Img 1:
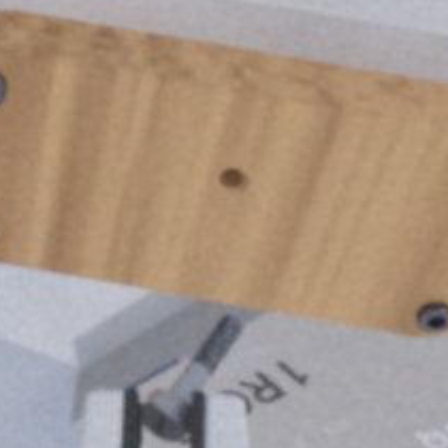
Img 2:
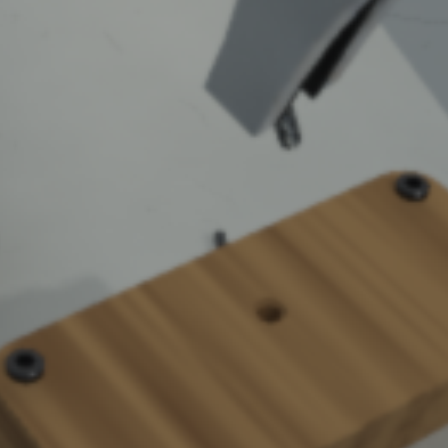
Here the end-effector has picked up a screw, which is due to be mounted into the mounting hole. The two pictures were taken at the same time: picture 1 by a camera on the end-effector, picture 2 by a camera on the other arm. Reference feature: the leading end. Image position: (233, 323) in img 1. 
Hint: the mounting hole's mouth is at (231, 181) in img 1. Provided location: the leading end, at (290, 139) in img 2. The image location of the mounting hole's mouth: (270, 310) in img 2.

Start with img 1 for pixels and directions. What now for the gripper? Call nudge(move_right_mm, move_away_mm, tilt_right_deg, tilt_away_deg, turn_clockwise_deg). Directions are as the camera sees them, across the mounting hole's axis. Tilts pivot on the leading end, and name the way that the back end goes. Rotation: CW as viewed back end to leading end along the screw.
nudge(0.0, 1.8, 27, -1, 0)

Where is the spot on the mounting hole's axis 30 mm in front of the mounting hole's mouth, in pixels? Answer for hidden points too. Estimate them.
(233, 337)

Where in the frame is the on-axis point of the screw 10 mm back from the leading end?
(191, 381)

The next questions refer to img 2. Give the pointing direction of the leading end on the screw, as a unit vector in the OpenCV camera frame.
[0.22, 0.33, 0.92]

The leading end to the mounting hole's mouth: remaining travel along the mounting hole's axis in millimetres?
29 mm

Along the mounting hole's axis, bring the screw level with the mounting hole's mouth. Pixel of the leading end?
(260, 303)

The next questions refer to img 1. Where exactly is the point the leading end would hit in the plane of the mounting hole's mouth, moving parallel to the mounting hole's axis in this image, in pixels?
(231, 171)

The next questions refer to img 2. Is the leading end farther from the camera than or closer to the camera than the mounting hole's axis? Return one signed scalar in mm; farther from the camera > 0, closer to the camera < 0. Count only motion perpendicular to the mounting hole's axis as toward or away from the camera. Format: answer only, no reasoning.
1

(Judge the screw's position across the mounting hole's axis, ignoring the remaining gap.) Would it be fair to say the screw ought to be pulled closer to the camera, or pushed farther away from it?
pulled
